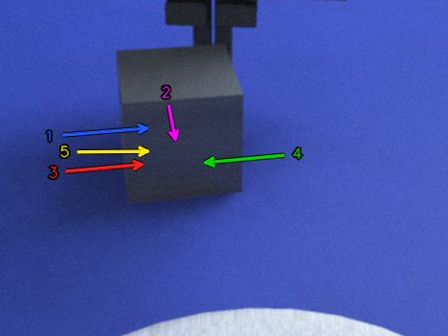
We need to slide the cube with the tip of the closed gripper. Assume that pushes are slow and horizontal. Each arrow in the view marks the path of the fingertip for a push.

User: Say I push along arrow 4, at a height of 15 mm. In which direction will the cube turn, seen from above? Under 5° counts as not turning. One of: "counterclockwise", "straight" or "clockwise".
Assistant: clockwise
